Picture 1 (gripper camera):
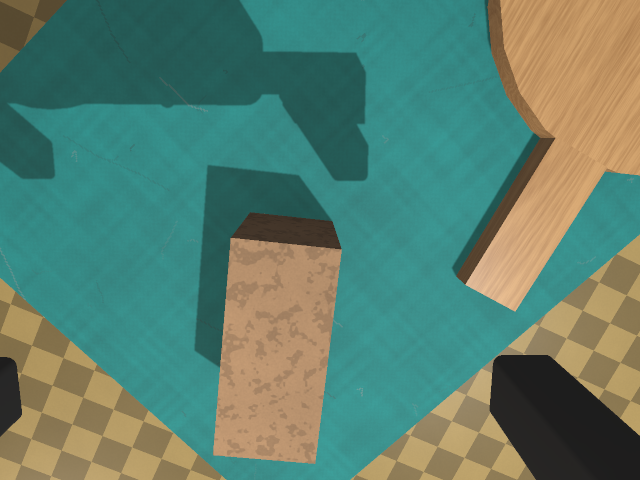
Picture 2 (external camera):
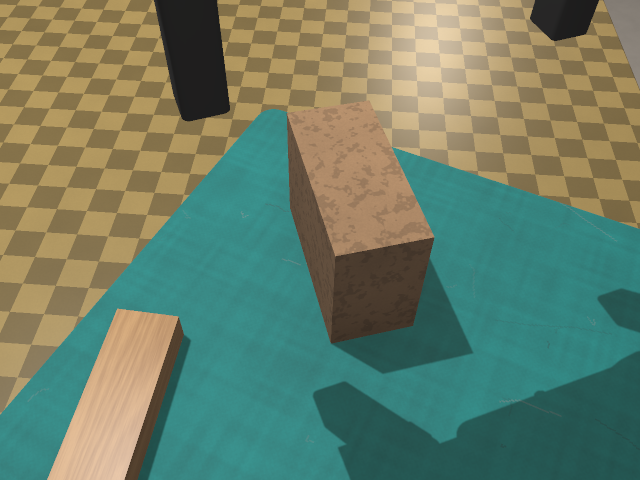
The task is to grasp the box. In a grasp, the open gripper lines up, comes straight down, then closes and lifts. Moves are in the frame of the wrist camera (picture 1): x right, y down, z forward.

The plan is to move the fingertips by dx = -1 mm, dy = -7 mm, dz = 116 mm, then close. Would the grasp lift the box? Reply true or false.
true

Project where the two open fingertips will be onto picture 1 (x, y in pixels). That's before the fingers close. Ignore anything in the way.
[173, 295] and [402, 295]

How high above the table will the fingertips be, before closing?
8 mm
